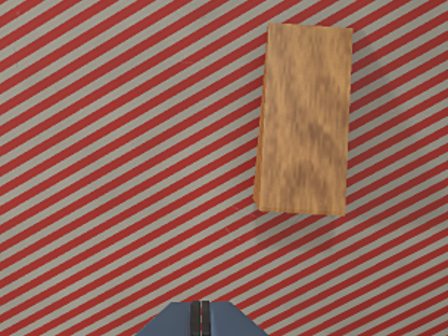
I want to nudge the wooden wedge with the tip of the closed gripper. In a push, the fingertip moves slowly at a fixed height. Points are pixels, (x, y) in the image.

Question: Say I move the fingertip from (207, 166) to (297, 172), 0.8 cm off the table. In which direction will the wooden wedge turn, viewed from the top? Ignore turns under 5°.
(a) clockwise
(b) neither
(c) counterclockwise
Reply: c
